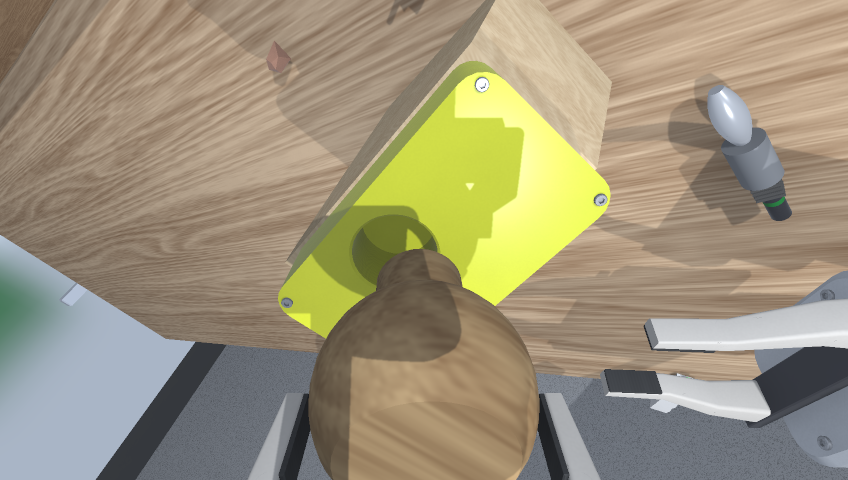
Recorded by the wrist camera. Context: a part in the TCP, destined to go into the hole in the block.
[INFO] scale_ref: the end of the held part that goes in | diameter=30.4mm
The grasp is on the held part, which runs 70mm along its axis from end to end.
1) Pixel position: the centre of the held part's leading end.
[419, 283]
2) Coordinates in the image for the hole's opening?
[394, 255]
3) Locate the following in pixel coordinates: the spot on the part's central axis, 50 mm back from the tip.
[423, 393]
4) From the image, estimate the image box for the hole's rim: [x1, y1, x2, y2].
[351, 217, 437, 291]
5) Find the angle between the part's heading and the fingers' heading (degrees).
2 deg
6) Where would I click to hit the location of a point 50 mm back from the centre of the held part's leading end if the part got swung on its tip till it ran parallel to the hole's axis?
[417, 392]
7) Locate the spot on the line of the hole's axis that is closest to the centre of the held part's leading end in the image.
[393, 270]
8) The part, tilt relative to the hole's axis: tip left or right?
left
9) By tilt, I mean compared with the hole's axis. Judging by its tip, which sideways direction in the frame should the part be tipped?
Right
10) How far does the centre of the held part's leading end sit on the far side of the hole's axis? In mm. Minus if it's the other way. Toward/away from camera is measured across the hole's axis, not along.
5
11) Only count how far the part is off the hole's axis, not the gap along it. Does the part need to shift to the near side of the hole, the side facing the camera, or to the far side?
near
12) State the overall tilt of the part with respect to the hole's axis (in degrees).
2 deg
